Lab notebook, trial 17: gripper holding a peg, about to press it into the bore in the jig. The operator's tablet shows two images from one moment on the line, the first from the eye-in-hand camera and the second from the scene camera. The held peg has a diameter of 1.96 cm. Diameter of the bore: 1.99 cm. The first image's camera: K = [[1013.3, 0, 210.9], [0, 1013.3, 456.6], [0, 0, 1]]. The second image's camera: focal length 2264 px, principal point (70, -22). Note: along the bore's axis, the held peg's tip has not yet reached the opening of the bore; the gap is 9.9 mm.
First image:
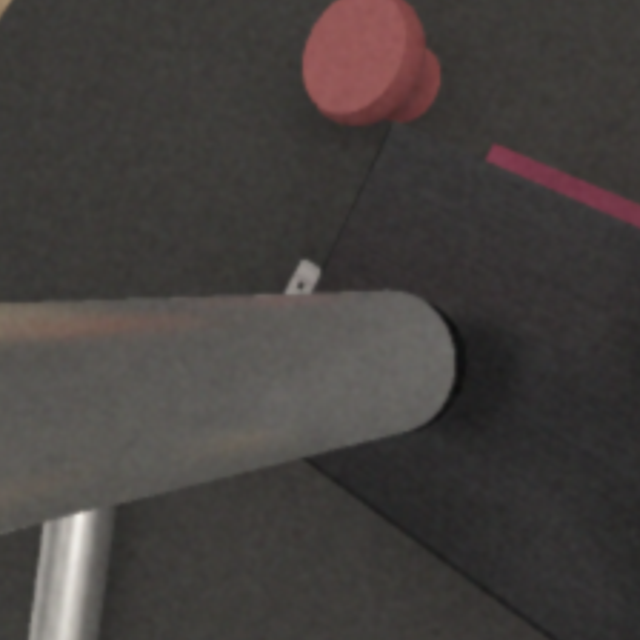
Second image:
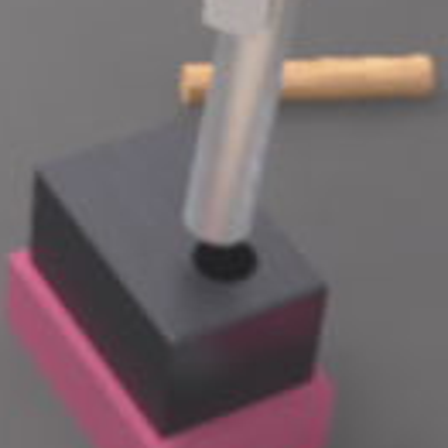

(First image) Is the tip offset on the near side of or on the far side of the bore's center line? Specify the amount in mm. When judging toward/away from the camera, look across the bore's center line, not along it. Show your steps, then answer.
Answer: The first image: tip at (396, 361), bore at (404, 366)
The second image: tip at (216, 228), bore at (225, 258)
Let g be the gap along the axis, d the offset away from the first image's camera, and s the offset downward in the first image
s ≈ -0.5 mm
In the first image it looks 1.3 mm out along the axis: 0.49 g + 0.87 d = 1.3
In the second image it looks 8.4 mm out along the axis: 0.72 g - 0.38 d + 0.58 s = 8.4
Solving: g = 9.9 mm, d = -4.1 mm
So: near side, 4.1 mm

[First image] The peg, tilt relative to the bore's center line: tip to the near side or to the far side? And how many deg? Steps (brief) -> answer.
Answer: If it were straight, the peg would be seen about 30° from end-on
It's seen about 29° from end-on
Its back end leans 30 - 29 = 1° to the near side, so its tip points to the far side
So: far side, 1°

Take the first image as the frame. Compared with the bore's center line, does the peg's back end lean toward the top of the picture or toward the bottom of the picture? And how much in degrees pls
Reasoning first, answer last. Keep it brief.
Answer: Tip at (396, 361)
50 mm back along its center line: (155, 395)
If it were straight, that would be at (150, 321)
The difference has a component of 72.3 px toward the bottom of the picture
At about 9.84 px/mm, that's 72.3 / 9.84 = 7.3 mm
Its back end leans asin(7.3 / 50) = 8° that way, so its tip points toward the top of the picture
So: down, 8°
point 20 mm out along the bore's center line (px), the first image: (331, 354)
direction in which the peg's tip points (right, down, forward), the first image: [0.63, -0.14, 0.76]
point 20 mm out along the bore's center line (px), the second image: (231, 208)
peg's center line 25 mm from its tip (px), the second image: (230, 157)
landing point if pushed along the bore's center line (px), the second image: (213, 252)
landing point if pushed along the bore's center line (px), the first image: (429, 366)
